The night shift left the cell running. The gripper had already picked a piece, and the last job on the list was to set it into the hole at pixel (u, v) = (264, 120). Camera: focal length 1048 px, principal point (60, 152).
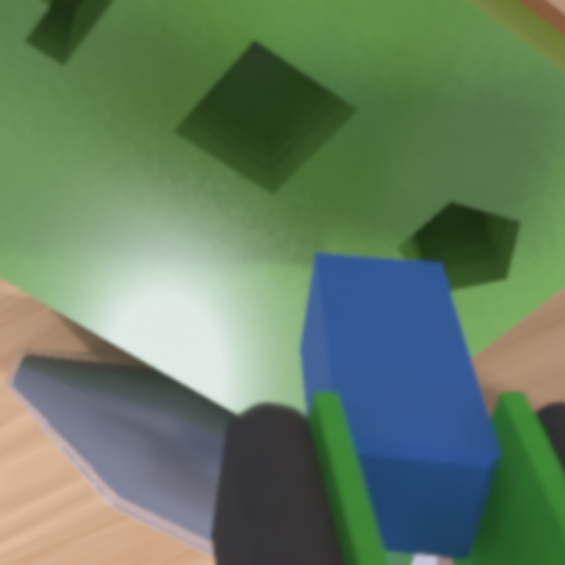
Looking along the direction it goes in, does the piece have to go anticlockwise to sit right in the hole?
No

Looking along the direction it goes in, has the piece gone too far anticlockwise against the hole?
Yes

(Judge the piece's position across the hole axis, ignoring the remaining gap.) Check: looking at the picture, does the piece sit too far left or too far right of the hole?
Too far right

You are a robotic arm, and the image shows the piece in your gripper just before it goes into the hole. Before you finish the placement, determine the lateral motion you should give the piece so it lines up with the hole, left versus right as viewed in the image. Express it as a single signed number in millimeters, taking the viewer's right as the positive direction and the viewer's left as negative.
-7.2 mm

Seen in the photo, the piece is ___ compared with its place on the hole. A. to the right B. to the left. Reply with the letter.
A

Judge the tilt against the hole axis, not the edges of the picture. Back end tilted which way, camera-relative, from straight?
Toward the camera.

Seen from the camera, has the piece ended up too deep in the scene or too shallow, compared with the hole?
Too deep
